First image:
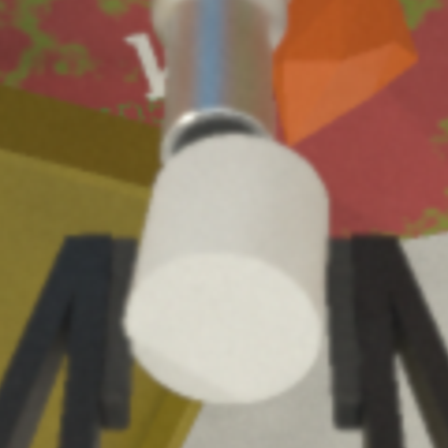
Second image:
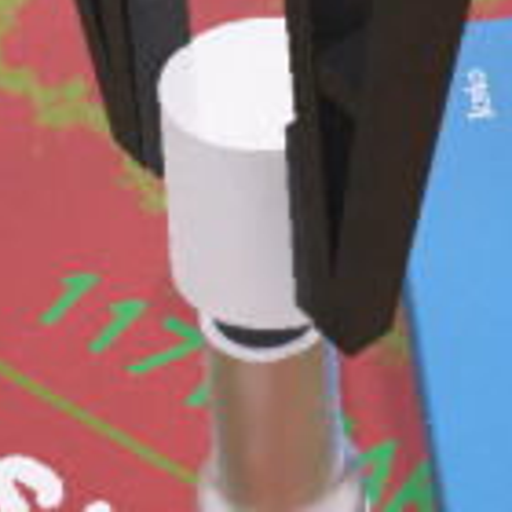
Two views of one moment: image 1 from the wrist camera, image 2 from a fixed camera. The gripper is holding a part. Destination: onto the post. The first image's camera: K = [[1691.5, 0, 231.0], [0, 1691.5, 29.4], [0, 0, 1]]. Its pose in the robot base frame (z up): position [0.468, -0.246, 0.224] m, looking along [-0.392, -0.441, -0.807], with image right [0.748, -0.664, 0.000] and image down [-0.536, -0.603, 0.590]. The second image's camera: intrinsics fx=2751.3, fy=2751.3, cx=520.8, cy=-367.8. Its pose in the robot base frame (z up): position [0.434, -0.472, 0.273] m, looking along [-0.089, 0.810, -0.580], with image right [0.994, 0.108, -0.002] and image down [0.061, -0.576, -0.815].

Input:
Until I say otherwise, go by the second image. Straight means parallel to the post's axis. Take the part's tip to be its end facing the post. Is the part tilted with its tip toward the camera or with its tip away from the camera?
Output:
It's tilted 7° with its tip toward the camera.
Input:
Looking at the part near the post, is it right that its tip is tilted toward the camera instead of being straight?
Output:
Yes
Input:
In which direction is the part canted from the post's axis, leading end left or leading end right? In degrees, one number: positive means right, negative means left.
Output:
-1
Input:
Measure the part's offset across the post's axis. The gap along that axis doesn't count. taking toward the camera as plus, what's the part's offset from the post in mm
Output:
+1.8 mm
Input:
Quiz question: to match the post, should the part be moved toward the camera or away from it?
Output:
Away from it
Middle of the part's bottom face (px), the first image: [240, 206]
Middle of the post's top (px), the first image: [218, 154]
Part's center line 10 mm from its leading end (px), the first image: [230, 274]
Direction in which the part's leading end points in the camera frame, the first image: [0.09, -0.51, 0.86]
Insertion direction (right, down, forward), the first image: [0.00, -0.59, 0.81]
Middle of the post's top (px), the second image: [266, 305]
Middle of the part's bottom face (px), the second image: [276, 260]
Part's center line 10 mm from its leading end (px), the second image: [271, 159]
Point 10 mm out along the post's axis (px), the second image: [259, 220]
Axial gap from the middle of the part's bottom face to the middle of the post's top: 7.2 mm
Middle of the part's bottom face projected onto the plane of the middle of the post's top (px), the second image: [281, 321]
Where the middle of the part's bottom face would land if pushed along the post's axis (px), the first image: [240, 155]
